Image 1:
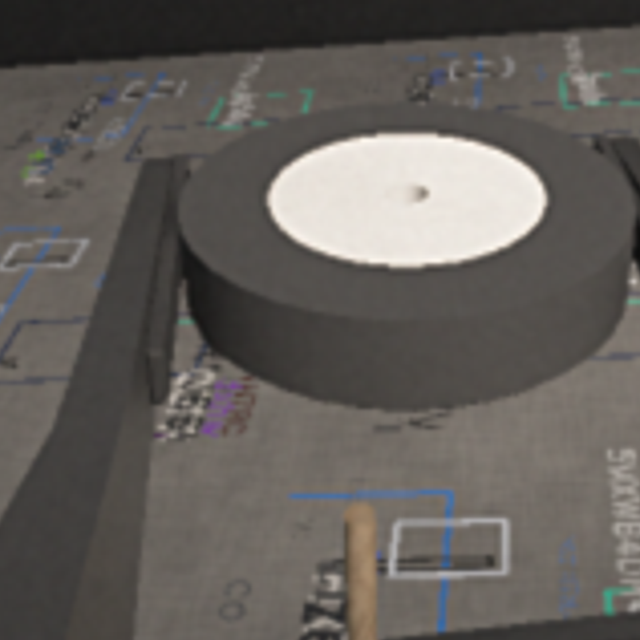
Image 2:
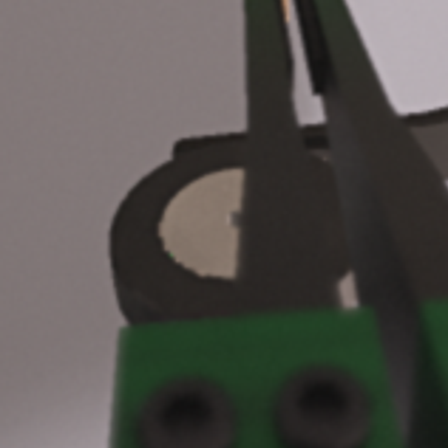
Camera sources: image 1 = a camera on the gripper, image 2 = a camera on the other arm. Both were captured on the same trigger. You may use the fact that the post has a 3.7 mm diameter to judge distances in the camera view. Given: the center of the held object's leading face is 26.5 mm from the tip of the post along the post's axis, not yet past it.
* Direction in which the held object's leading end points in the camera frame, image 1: [-0.01, 0.90, 0.44]
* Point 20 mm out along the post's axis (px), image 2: (277, 170)
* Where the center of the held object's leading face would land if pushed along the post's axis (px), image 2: (236, 104)
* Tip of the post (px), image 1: (359, 514)
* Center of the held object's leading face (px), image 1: (407, 278)
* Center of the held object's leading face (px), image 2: (238, 218)

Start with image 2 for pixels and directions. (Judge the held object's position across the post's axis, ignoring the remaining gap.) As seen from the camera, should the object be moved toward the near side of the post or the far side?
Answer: far

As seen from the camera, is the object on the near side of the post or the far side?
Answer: near
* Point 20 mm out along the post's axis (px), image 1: (355, 367)
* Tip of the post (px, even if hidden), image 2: (277, 84)
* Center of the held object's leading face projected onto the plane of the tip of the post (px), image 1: (408, 470)

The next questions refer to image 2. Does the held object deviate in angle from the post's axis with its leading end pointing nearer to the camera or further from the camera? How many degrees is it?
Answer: 0°
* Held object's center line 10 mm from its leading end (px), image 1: (407, 200)

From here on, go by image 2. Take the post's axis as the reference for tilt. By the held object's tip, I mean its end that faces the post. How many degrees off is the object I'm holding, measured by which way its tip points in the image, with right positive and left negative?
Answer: -2°

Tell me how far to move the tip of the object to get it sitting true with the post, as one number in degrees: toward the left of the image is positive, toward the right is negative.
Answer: -2°
